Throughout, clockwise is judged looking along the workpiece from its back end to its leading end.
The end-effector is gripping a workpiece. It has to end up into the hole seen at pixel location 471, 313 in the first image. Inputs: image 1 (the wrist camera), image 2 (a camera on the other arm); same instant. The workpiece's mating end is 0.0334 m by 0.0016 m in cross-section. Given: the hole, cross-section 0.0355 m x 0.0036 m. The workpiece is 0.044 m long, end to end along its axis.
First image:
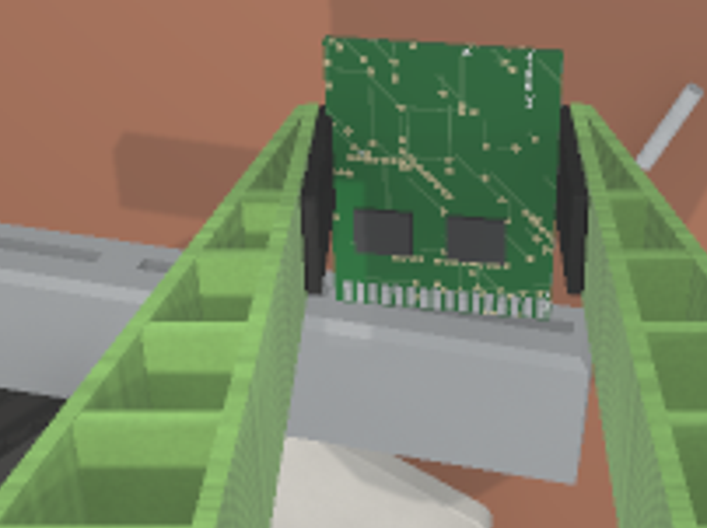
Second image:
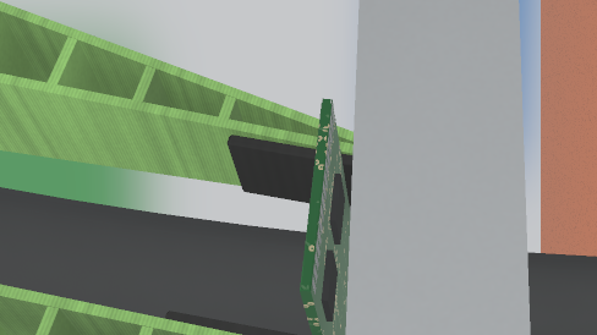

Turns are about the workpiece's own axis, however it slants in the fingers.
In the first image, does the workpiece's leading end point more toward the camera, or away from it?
away

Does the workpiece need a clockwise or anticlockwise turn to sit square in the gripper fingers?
anticlockwise

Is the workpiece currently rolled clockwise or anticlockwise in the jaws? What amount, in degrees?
9.0 degrees clockwise
